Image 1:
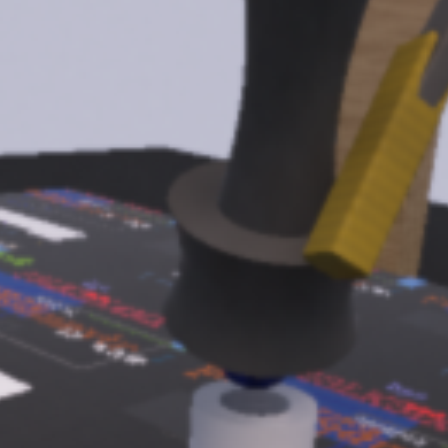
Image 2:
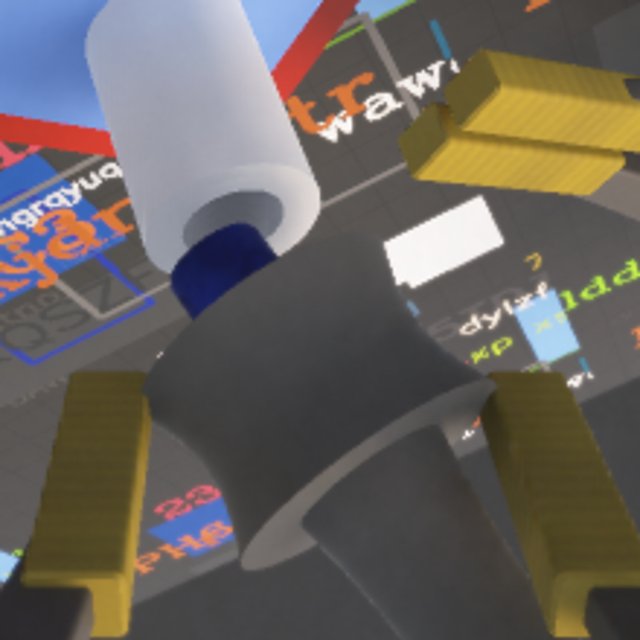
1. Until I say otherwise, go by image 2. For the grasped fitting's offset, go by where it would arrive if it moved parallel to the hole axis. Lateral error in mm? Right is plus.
-3.8 mm
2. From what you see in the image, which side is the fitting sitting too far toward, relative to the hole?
The left
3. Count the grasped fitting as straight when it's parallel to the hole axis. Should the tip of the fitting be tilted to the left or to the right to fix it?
The tip should be tilted to the right.
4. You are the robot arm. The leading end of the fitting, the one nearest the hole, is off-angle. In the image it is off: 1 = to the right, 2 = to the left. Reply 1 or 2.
2
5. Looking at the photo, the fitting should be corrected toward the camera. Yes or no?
No
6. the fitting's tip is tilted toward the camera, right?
yes
